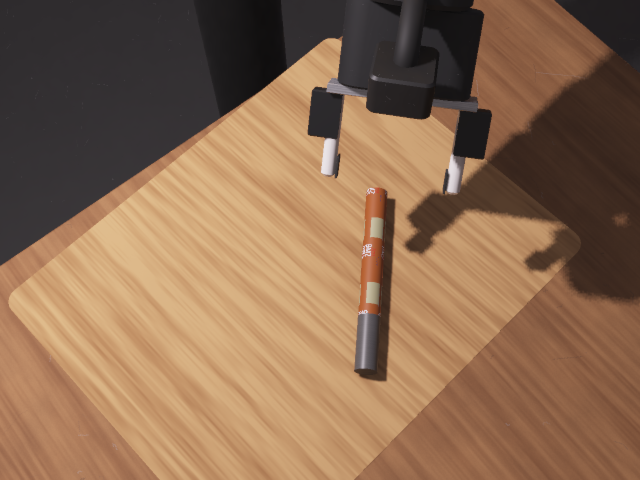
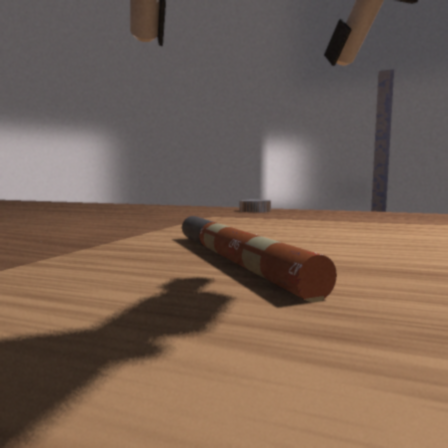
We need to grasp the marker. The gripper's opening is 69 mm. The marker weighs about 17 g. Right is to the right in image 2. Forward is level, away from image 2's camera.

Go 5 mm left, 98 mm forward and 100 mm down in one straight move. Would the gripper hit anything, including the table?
Yes.
